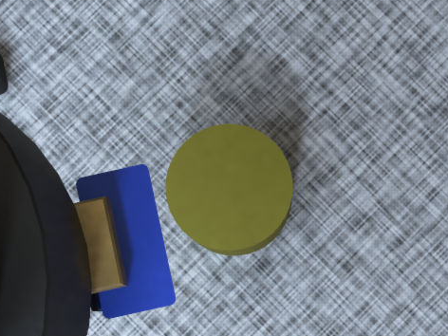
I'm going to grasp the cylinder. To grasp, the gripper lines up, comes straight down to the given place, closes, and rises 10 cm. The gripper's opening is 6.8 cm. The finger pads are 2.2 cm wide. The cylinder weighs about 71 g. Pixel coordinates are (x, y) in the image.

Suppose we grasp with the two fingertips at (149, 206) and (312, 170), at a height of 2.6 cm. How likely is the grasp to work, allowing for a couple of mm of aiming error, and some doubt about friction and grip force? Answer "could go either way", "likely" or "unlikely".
likely
